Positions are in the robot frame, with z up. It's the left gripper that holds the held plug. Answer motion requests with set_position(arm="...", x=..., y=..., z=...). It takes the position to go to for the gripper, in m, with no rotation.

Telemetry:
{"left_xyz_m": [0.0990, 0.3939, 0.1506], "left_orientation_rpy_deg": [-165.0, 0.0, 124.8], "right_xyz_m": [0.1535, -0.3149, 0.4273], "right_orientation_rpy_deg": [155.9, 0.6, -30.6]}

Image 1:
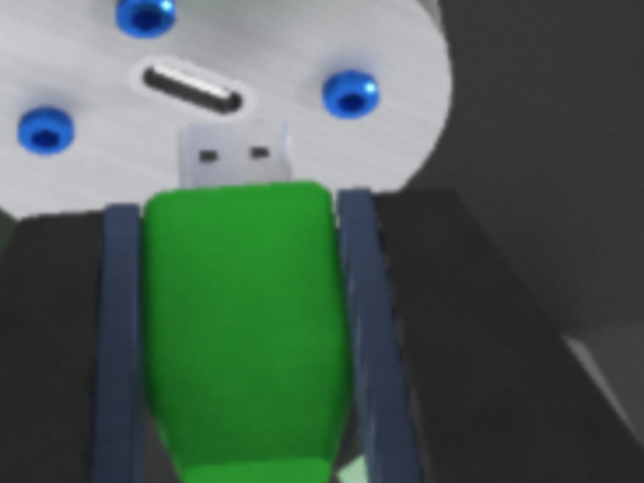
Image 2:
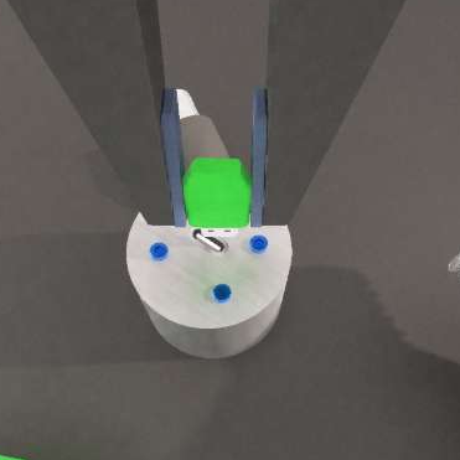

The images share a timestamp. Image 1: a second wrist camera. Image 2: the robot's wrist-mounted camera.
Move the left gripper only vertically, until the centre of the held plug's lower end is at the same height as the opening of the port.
set_position(arm="left", x=0.0990, y=0.3939, z=0.1463)

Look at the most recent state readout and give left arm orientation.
[-165.0, 0.0, 124.8]
